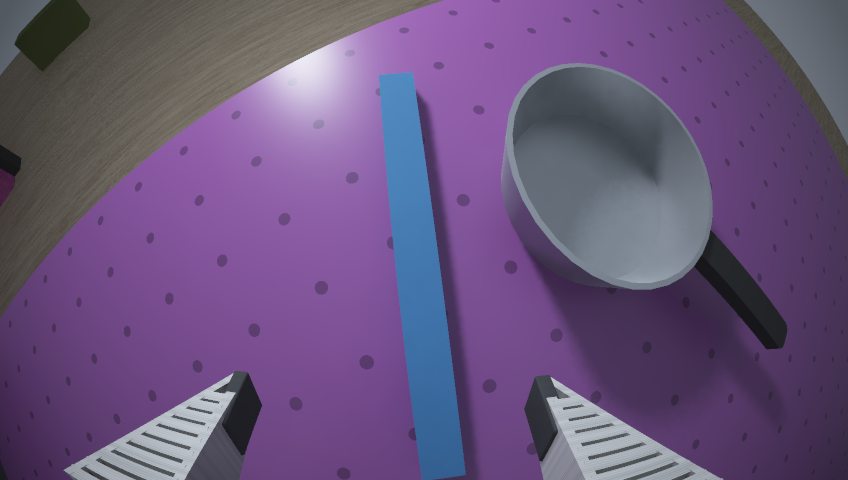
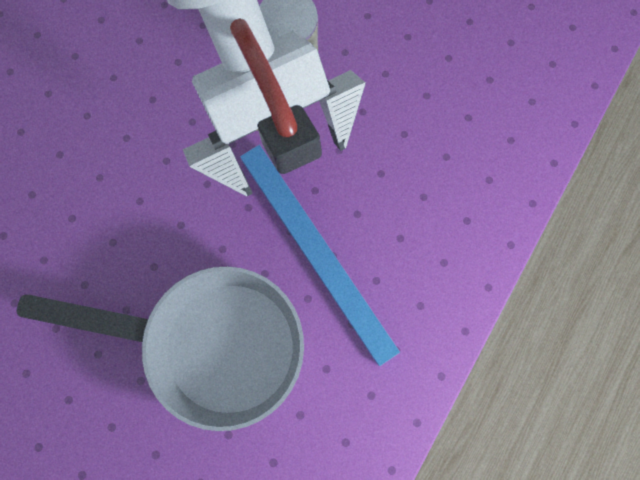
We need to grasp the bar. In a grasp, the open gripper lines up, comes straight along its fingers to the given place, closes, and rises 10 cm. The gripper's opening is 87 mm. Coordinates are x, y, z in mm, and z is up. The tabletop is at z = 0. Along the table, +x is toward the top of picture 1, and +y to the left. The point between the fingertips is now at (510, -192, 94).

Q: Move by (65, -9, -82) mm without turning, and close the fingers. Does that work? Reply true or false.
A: true

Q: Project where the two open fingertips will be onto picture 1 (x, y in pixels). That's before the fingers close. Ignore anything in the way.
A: (339, 251) and (493, 251)
